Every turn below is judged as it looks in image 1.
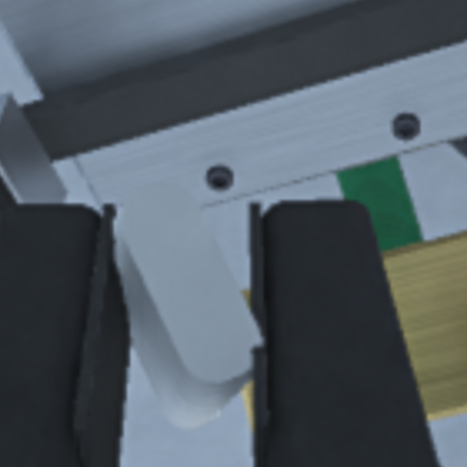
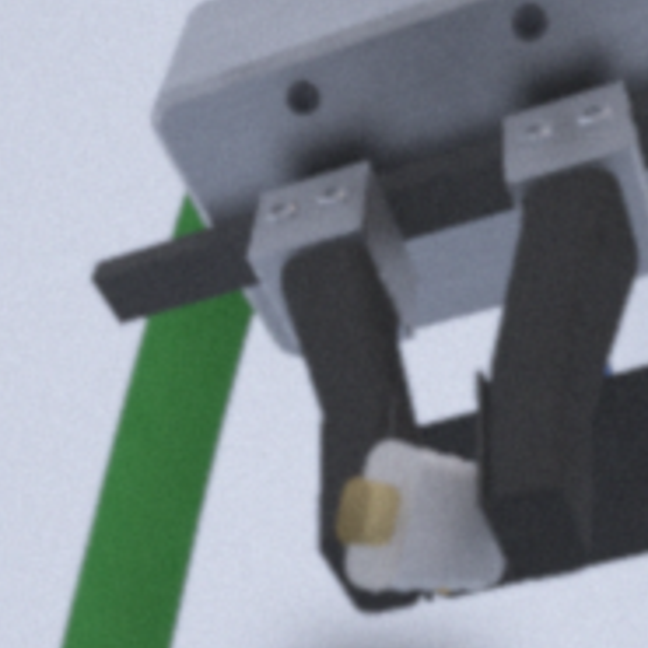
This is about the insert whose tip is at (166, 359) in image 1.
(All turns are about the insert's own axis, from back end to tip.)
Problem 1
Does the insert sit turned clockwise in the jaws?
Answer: no
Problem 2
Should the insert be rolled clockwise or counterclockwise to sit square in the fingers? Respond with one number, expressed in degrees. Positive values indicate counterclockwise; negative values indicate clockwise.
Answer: -24.8
